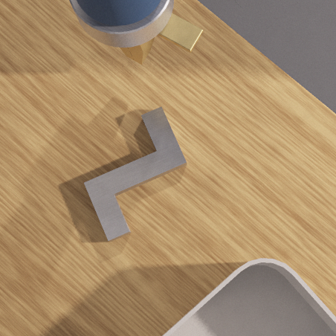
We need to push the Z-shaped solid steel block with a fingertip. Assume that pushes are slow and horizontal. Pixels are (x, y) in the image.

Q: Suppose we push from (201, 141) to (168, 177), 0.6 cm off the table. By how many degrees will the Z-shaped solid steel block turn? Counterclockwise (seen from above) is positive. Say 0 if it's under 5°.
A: -13
